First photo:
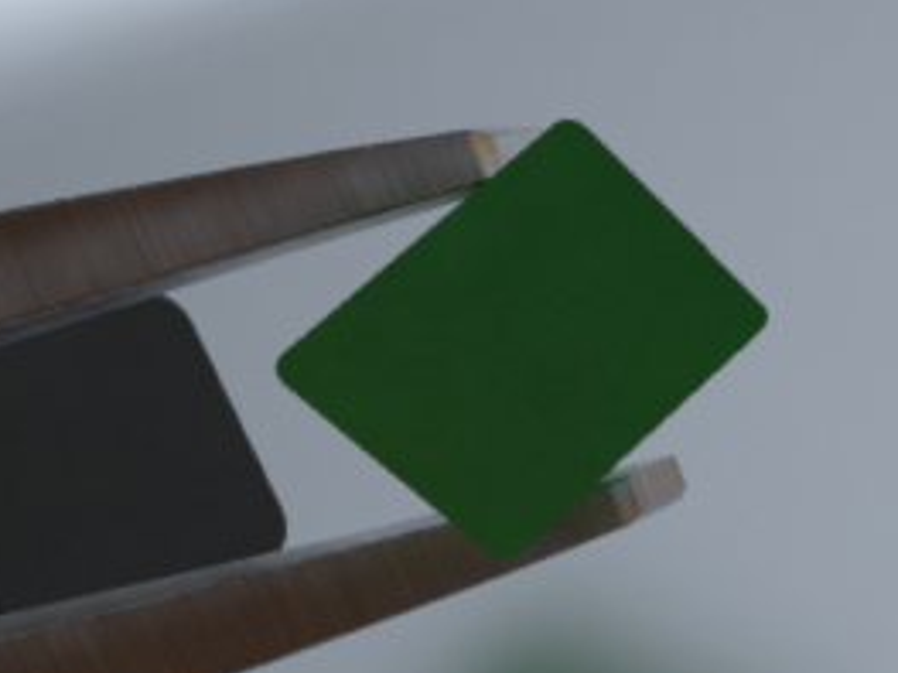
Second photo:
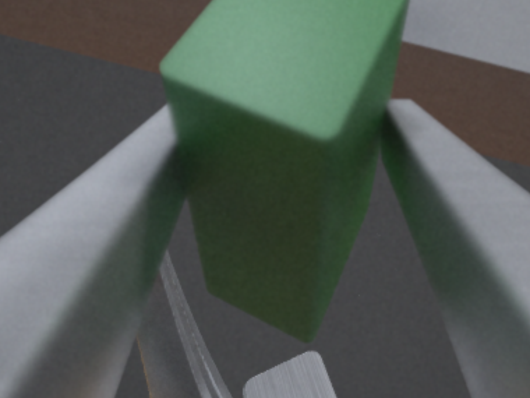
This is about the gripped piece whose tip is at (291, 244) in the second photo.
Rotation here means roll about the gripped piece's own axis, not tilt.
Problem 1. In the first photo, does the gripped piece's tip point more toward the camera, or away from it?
toward
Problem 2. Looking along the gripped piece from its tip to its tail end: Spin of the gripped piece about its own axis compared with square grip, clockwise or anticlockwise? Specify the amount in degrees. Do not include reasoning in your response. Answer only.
26° anticlockwise
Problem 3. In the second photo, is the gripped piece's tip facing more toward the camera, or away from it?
away
